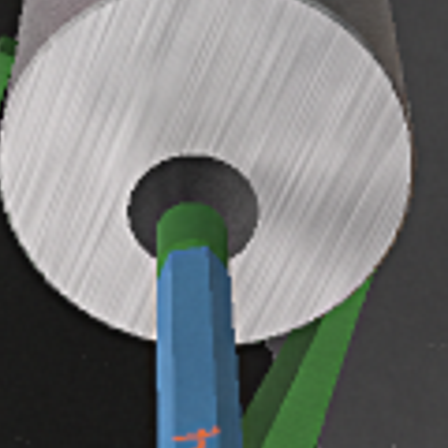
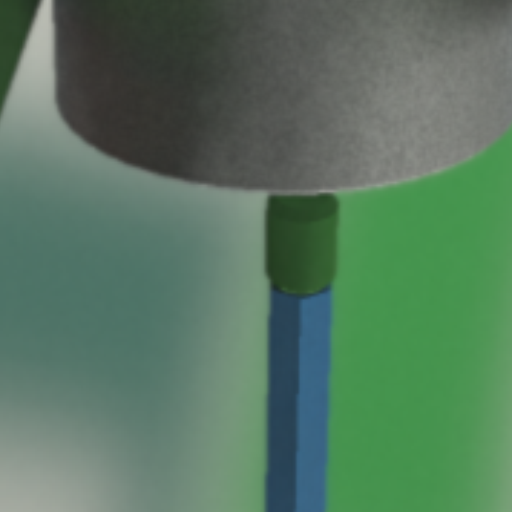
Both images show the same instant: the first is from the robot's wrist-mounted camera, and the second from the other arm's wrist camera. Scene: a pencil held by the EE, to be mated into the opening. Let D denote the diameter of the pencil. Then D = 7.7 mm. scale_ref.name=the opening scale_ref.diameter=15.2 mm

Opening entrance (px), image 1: [193, 213]
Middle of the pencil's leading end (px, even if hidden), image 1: [191, 229]
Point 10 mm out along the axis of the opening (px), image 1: [192, 259]
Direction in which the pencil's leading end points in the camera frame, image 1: [-0.03, -0.62, 0.78]
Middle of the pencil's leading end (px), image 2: [302, 194]
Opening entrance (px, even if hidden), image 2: [284, 107]
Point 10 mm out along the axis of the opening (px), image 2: [283, 199]
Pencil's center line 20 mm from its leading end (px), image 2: [298, 361]
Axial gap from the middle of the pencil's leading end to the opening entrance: 12 mm
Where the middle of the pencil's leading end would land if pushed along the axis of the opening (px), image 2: [303, 89]
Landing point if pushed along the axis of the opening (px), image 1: [192, 176]
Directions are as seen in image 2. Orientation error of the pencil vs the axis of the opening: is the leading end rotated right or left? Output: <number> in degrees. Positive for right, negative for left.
1
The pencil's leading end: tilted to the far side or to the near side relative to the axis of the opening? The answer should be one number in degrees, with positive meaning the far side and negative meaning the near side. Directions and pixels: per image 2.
-2
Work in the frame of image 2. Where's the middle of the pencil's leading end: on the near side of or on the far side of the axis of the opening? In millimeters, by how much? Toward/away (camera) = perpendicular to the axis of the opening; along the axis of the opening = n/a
4 mm to the far side
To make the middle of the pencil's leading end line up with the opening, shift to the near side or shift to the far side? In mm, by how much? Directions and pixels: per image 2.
4 mm to the near side
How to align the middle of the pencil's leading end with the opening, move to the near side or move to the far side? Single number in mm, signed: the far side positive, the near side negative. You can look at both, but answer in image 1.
5
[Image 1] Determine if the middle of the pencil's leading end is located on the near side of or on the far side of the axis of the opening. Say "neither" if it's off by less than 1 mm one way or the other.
Near side
